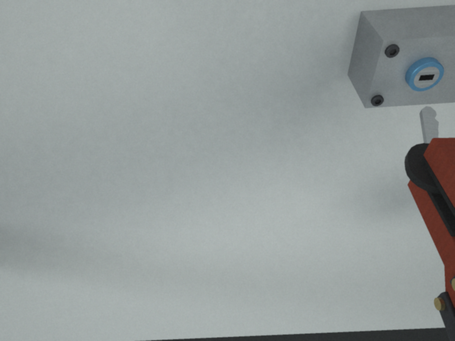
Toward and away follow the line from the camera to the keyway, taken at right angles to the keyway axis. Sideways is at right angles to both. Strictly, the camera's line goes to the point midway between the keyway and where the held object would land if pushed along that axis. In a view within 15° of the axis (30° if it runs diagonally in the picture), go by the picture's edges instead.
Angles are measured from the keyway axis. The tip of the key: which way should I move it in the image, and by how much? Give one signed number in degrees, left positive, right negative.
14°

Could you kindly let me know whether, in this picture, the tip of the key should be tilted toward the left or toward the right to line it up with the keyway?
The tip should be tilted toward the left.

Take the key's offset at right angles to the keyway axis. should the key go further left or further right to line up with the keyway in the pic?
further right

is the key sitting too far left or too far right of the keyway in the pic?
too far left

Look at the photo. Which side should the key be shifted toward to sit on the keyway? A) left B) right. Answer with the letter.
B
